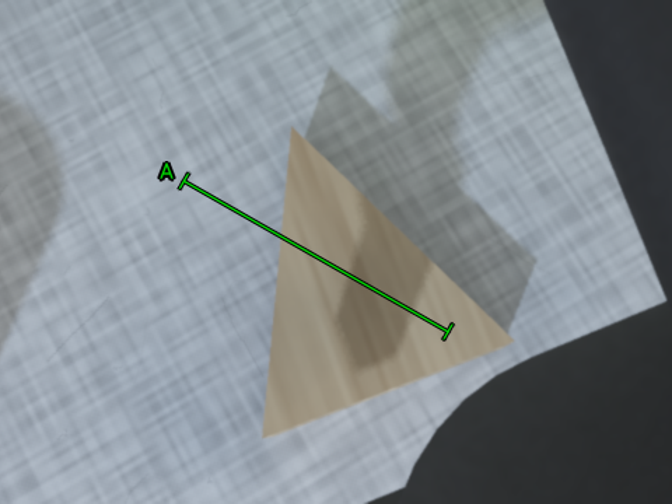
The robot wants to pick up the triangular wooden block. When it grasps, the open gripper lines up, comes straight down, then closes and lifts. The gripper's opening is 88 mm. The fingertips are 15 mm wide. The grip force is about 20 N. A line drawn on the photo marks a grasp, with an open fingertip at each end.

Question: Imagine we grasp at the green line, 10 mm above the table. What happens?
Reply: A finger hits the triangular wooden block on the way in.
